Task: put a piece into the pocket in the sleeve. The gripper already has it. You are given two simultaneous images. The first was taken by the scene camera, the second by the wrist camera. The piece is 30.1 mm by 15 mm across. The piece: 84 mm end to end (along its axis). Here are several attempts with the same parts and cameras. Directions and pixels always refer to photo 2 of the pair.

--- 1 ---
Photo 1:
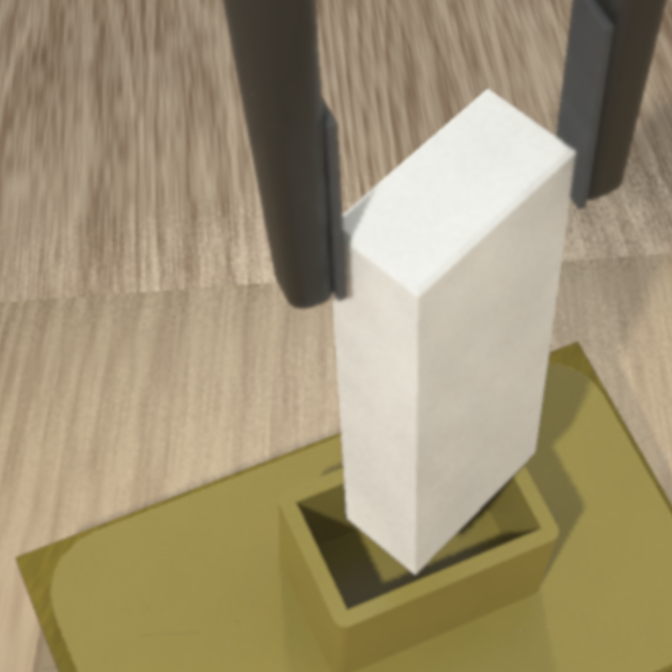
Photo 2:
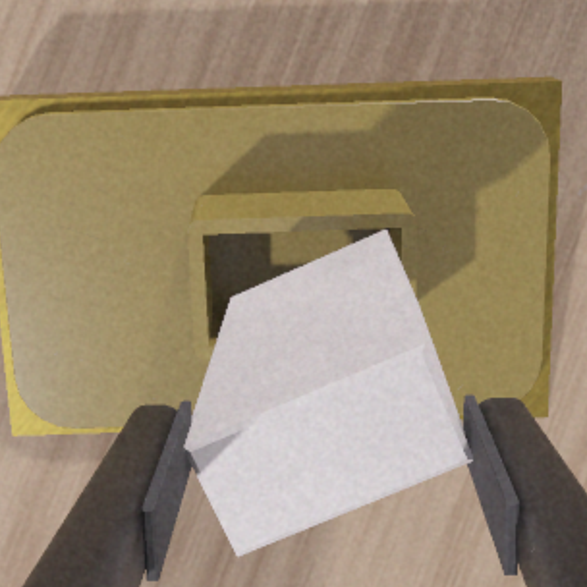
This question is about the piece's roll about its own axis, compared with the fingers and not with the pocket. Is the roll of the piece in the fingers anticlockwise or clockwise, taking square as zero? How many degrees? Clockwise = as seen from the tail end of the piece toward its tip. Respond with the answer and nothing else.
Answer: 23° anticlockwise

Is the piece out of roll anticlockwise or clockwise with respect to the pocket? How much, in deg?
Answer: 23° anticlockwise

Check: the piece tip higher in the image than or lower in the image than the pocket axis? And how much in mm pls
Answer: 0.1 mm lower

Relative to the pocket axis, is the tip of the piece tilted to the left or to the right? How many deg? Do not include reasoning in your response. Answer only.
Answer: 3° right

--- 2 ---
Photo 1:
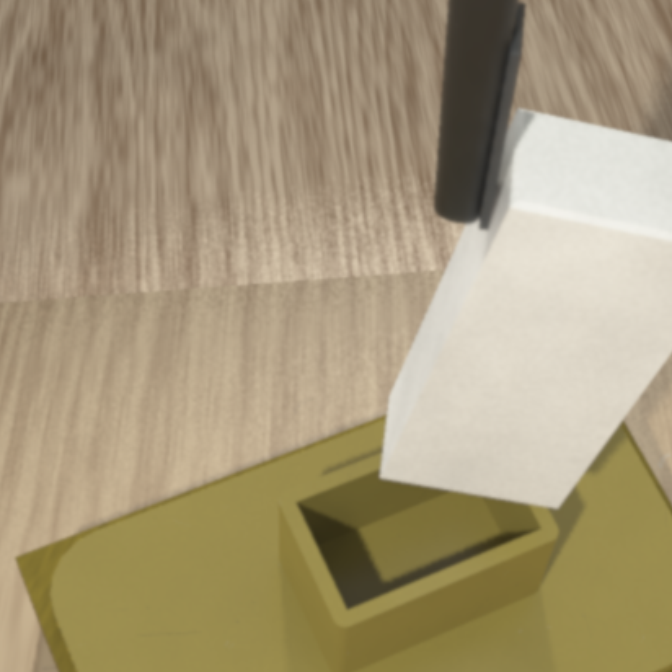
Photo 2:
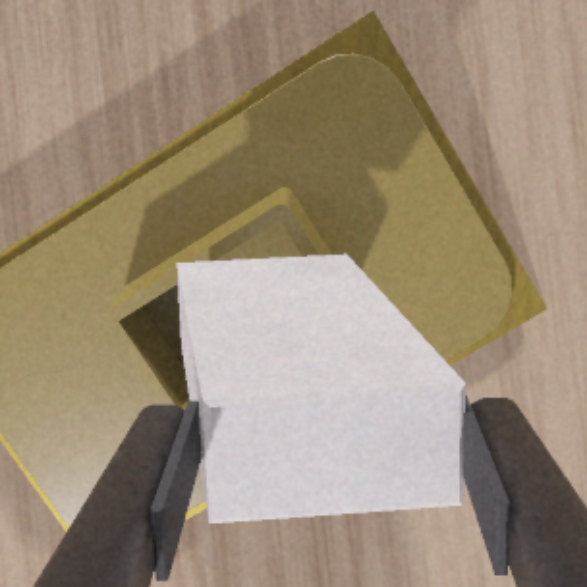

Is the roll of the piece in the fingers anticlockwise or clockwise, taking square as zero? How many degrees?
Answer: 0°

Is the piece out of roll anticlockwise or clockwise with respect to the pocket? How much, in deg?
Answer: 30° clockwise

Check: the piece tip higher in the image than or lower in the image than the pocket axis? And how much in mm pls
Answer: 6.5 mm higher

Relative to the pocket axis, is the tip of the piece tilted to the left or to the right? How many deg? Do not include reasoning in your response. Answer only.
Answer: 8° left

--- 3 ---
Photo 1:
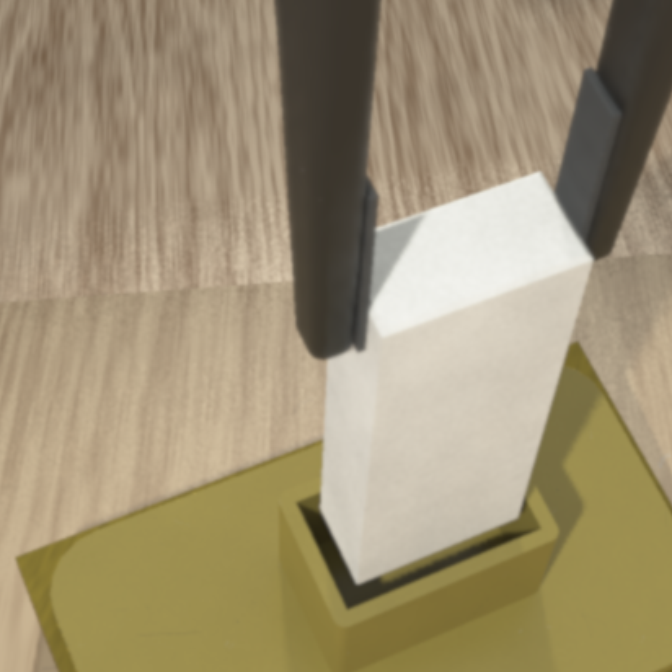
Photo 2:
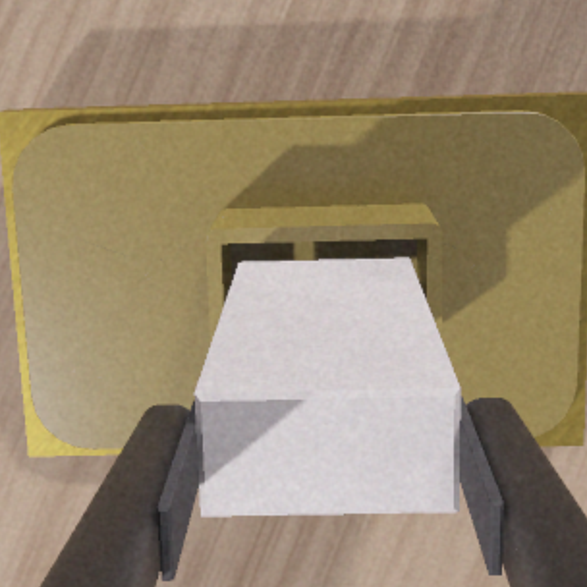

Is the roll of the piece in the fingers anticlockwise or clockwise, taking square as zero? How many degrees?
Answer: 0°

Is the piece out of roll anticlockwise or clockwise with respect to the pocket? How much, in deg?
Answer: 0°

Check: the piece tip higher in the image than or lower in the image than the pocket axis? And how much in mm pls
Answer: 0.0 mm

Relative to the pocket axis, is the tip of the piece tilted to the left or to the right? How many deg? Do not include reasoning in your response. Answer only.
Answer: 0°

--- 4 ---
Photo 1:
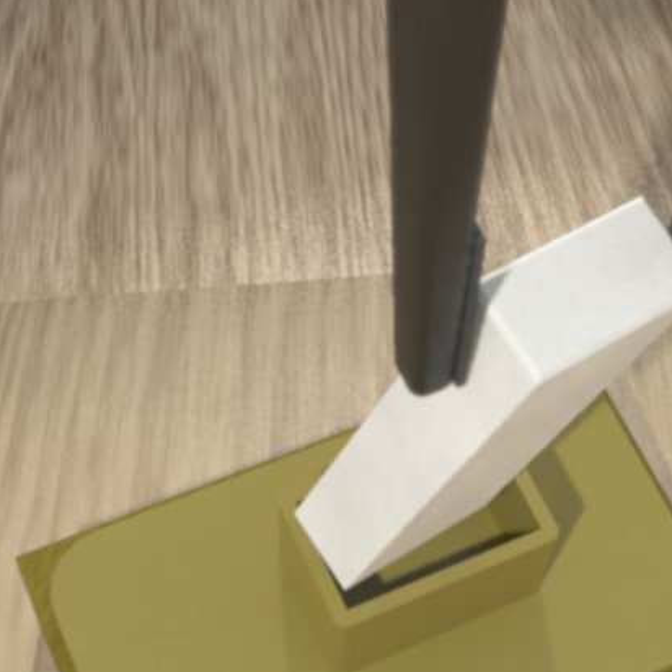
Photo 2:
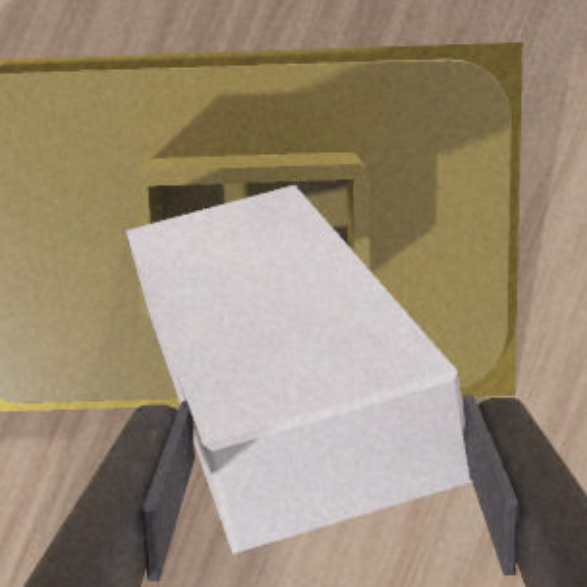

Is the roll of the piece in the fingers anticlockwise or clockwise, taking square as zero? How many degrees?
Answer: 10° anticlockwise

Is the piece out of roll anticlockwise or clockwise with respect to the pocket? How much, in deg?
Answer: 11° anticlockwise

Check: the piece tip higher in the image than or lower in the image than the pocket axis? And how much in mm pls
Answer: 0.2 mm higher

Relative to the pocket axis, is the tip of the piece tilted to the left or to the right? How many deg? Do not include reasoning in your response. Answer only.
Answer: 12° left

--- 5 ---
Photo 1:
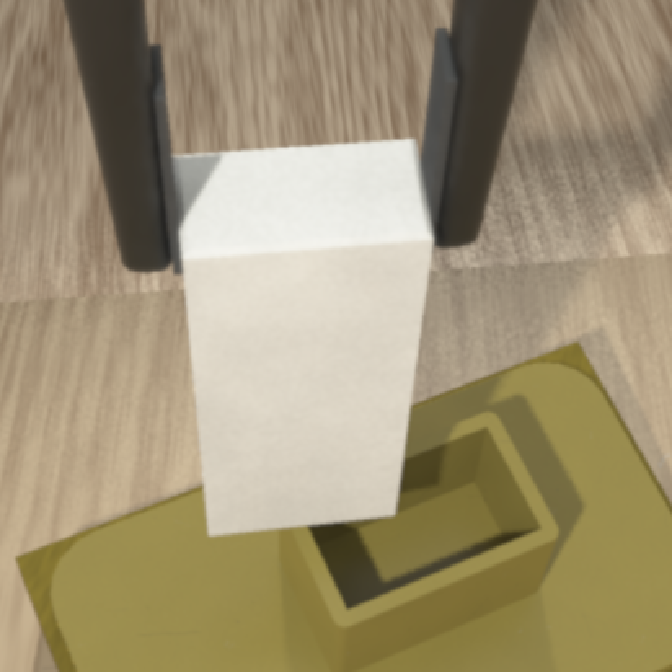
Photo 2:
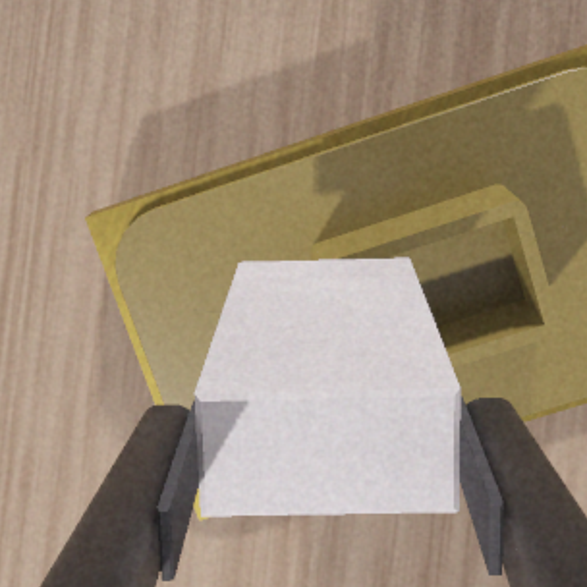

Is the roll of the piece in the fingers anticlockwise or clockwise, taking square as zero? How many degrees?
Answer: 0°

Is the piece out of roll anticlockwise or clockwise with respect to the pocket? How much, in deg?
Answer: 17° clockwise

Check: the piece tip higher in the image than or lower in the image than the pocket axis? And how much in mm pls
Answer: 2.3 mm higher

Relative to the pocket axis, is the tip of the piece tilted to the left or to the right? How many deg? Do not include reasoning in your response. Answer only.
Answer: 0°
